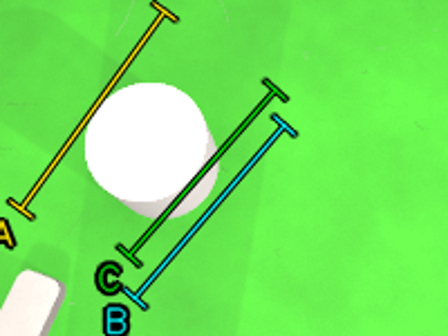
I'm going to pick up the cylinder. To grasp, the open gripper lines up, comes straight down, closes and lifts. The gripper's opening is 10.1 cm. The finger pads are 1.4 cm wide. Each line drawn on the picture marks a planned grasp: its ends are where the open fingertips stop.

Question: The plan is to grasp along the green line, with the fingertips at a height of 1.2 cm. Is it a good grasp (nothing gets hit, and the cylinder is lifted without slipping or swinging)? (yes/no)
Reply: yes
